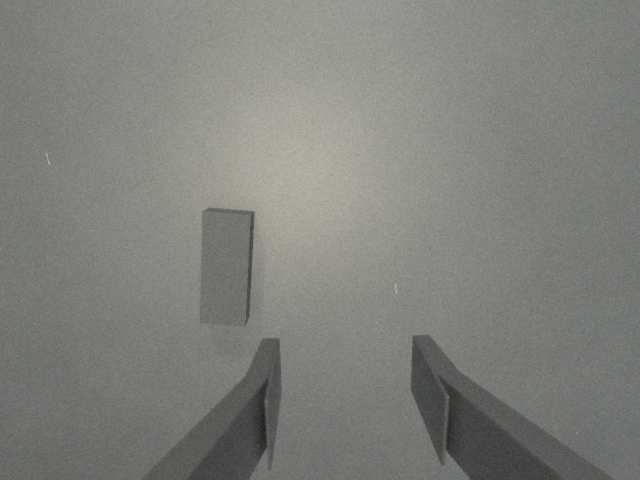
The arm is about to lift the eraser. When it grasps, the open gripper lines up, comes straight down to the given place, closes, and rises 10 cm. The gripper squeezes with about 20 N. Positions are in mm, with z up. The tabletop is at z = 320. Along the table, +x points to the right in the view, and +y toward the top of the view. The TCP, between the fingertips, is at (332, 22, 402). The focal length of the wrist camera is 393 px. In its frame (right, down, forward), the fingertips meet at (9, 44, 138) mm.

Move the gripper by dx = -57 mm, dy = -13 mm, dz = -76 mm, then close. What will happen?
It's held firmly, and lifts cleanly.

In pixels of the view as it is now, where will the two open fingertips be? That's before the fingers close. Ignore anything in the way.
(188, 313) and (273, 311)

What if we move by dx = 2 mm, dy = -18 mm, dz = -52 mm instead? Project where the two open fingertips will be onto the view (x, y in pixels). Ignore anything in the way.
(294, 343) and (387, 341)

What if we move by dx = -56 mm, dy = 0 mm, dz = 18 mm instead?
(90, 398) and (241, 395)

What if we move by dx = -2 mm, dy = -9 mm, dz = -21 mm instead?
(281, 358) and (394, 355)

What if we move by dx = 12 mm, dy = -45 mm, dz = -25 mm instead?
(314, 427) and (418, 424)
